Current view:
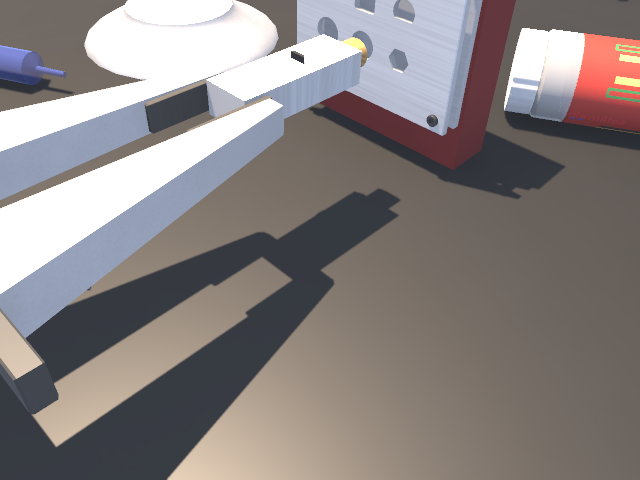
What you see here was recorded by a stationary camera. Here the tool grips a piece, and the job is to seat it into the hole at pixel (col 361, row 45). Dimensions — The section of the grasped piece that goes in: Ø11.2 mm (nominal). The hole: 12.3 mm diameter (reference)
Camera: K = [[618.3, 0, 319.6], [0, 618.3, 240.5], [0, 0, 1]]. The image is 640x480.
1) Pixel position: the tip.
(356, 52)

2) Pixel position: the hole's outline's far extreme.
(352, 49)

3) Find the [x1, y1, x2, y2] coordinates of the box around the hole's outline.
[351, 31, 372, 59]

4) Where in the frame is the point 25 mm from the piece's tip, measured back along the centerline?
(309, 72)

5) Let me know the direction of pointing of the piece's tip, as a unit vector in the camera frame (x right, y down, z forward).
[0.70, -0.45, 0.55]

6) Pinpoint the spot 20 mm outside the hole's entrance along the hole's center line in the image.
(330, 59)

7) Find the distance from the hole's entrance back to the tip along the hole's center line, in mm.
29

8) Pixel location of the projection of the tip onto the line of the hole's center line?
(314, 66)

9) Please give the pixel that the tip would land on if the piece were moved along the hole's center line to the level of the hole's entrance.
(405, 30)

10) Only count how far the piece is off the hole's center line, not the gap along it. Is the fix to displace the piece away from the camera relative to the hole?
Yes

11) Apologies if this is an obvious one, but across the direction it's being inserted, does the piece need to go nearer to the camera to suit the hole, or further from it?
further

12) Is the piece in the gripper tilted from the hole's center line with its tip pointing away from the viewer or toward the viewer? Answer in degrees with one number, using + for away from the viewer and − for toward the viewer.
0

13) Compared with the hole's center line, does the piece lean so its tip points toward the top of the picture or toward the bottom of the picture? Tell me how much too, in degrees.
1° down
